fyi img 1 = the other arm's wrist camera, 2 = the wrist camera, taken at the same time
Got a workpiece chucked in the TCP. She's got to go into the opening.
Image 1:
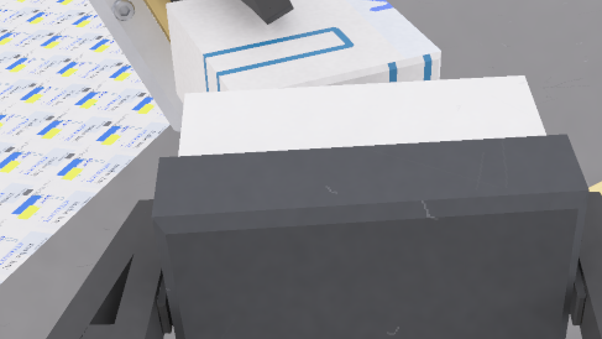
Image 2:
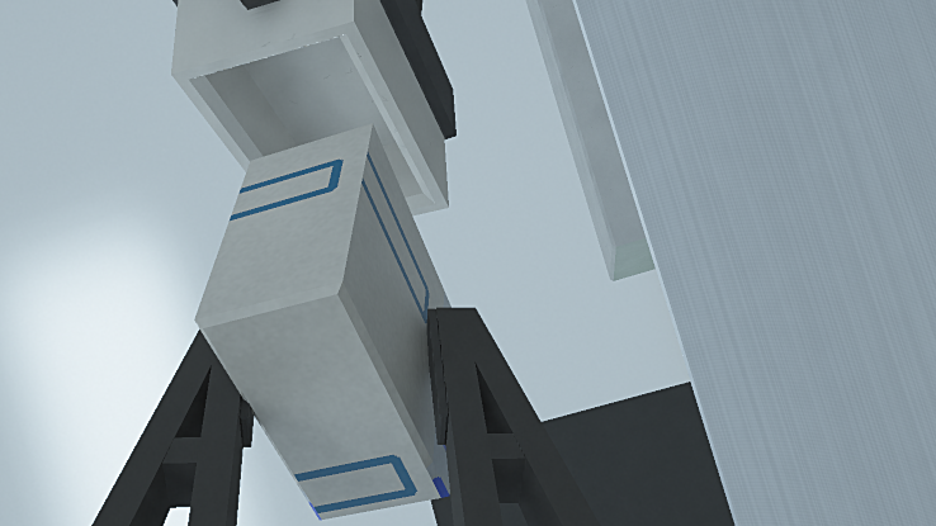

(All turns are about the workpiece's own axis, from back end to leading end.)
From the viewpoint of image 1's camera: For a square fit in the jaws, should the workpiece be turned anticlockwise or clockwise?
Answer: anticlockwise
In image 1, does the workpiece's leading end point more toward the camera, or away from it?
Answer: toward
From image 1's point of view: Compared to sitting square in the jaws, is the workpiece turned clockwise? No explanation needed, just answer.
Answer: yes
